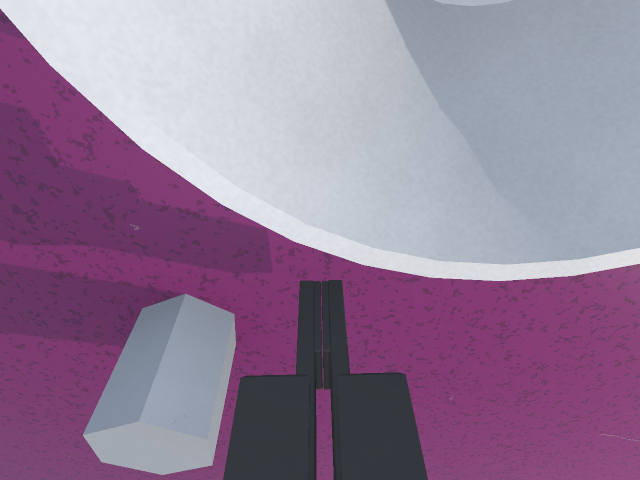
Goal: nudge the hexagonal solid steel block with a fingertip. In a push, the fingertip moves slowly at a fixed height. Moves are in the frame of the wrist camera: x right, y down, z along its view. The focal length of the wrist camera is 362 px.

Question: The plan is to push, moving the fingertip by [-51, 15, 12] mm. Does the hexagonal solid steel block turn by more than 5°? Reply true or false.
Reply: true

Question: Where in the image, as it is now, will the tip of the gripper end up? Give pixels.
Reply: [155, 343]

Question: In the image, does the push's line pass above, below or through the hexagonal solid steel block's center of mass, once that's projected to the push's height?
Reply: Above it
